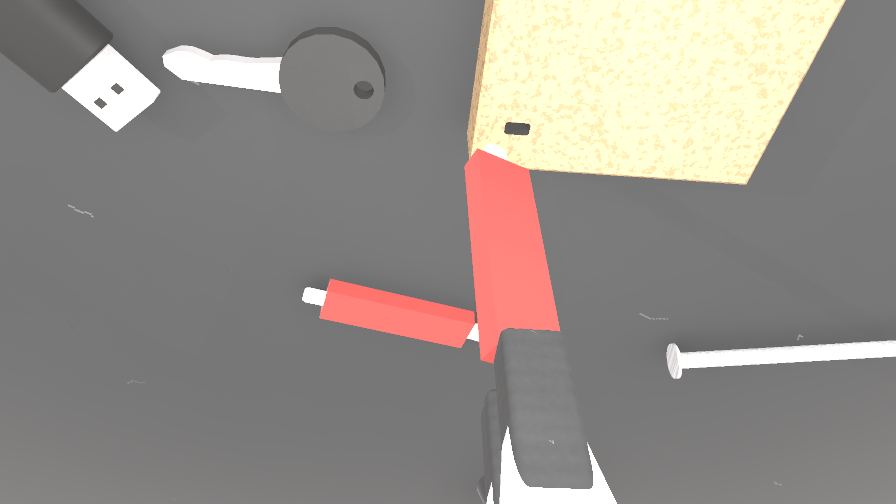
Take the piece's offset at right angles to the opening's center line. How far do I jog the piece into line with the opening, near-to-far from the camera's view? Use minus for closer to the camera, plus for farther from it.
-2.2 mm

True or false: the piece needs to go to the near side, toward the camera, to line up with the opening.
True

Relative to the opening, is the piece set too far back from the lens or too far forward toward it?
Too far back from the lens, 2.2 mm.

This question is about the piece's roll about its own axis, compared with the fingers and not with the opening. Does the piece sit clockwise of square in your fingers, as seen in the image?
Yes

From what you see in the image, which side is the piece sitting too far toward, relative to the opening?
The left

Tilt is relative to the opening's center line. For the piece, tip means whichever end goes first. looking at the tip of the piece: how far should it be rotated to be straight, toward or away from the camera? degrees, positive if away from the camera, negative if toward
+6°

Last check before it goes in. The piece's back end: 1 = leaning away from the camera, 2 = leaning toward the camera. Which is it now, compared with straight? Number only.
1

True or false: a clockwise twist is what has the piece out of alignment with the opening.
True

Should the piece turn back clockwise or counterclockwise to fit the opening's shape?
counterclockwise
